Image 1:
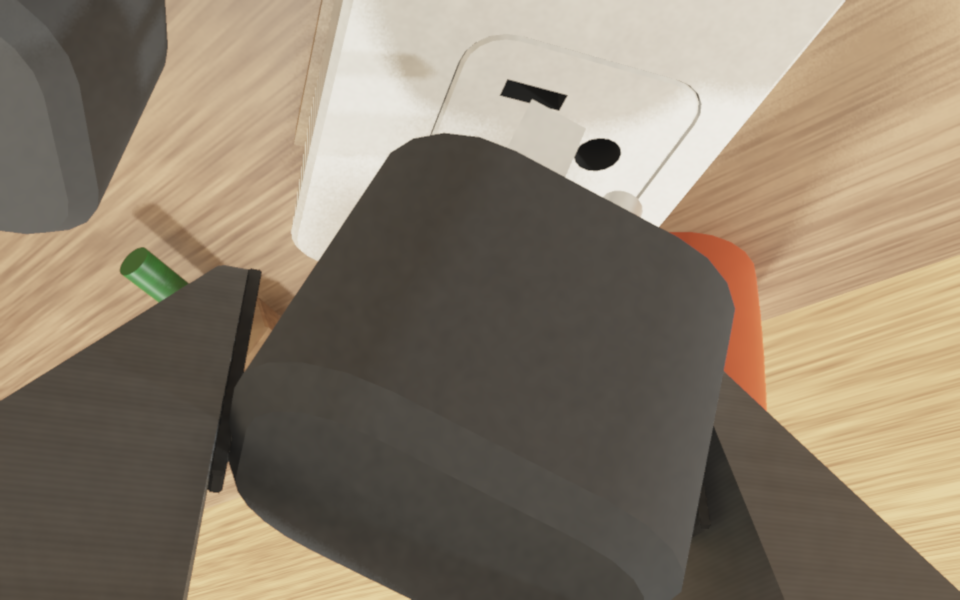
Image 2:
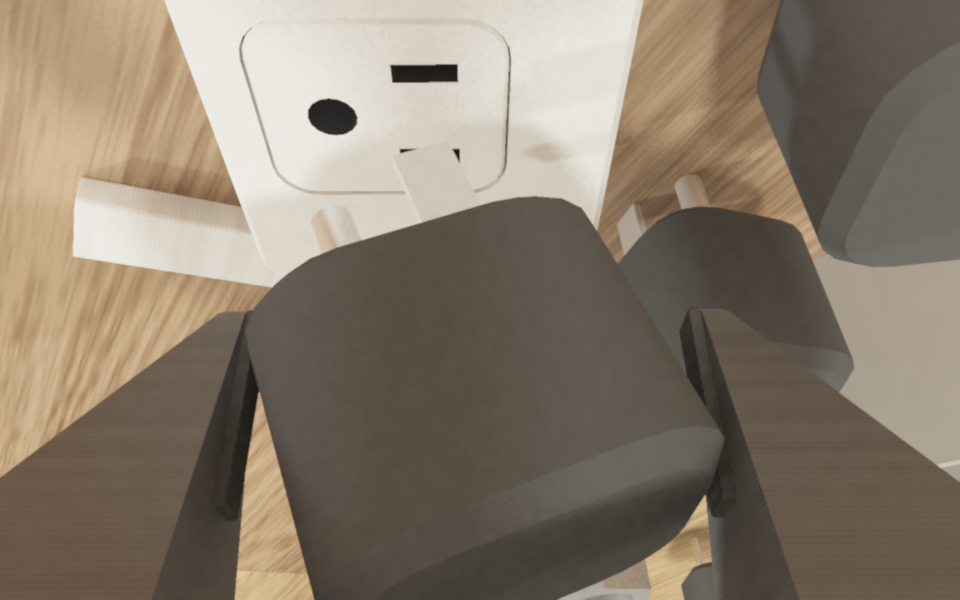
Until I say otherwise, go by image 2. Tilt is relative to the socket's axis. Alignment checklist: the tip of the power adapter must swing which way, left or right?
right

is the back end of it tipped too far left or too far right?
right

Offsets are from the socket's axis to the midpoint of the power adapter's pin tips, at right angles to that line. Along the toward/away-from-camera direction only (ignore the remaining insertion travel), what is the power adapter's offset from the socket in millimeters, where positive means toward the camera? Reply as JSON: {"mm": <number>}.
{"mm": -4}

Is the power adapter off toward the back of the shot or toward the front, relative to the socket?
Toward the back

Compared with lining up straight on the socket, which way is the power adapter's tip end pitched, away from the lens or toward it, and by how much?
Away from the lens, 4°

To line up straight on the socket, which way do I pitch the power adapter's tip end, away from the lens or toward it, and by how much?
Toward the lens, 4°

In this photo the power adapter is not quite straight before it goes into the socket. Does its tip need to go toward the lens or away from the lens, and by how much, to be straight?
Toward the lens, 4°
